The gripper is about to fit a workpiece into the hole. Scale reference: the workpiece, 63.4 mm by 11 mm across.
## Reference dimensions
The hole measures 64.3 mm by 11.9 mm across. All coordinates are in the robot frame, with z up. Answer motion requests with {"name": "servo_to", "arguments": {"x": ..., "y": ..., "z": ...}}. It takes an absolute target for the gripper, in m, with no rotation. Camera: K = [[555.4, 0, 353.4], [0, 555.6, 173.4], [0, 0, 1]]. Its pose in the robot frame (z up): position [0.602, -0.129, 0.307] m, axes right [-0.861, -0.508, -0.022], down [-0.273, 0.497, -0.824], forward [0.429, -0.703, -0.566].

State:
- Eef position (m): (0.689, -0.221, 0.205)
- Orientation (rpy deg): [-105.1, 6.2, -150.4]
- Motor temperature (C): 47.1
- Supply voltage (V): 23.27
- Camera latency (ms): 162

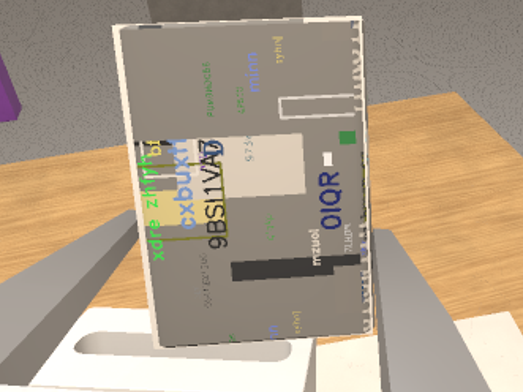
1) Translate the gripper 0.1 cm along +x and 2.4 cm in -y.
{"name": "servo_to", "arguments": {"x": 0.690, "y": -0.245, "z": 0.205}}
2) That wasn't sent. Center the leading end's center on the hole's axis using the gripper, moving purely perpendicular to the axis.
{"name": "servo_to", "arguments": {"x": 0.711, "y": -0.209, "z": 0.206}}
